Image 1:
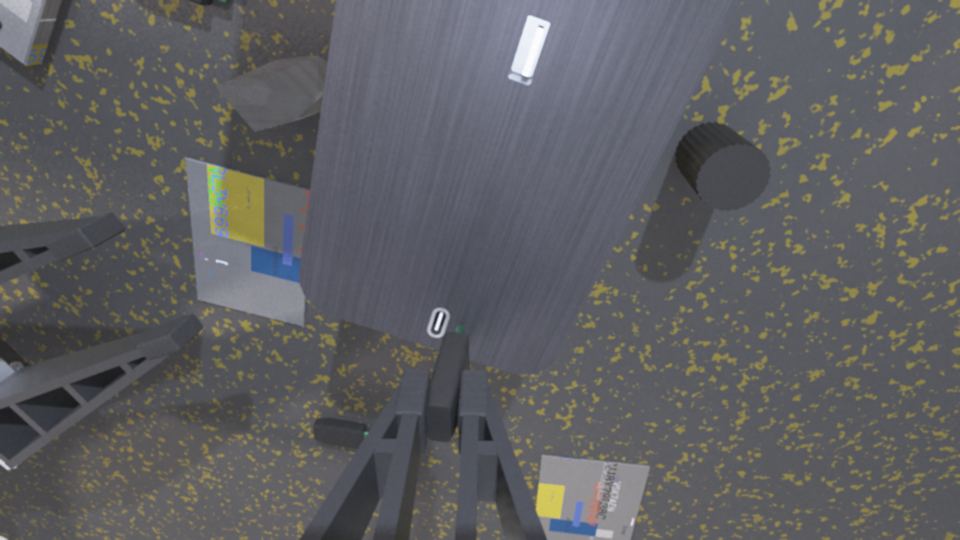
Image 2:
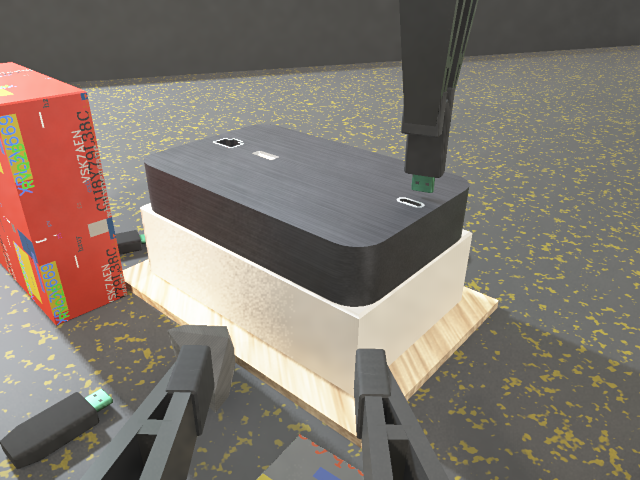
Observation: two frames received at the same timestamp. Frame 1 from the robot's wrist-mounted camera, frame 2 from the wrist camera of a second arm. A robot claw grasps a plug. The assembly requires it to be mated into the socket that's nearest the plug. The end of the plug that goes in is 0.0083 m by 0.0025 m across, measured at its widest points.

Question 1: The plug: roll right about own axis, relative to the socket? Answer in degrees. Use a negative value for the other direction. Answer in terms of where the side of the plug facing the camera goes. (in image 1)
-17
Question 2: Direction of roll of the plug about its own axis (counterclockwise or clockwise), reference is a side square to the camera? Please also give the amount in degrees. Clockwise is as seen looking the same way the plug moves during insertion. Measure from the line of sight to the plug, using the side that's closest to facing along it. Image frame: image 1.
Counterclockwise, 11 degrees
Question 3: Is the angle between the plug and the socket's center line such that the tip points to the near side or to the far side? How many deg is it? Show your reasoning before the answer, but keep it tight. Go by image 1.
If it were straight, the plug would be seen about 38° from end-on
It's seen about 37° from end-on
Its rear end leans 38 - 37 = 1° to the near side, so its tip points to the far side
Answer: Far side, 1 degree
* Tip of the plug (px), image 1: (460, 336)
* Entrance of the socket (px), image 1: (438, 323)
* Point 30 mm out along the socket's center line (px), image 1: (413, 397)
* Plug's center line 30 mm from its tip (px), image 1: (441, 413)
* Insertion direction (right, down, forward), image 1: [0.12, -0.49, 0.86]
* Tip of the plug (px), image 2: (422, 190)
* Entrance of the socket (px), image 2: (410, 202)
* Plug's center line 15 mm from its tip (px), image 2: (426, 151)
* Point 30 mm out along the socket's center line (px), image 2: (418, 120)
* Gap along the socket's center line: 2.4 mm
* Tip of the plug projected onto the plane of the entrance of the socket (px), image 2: (421, 196)
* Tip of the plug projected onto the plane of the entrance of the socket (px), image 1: (461, 331)
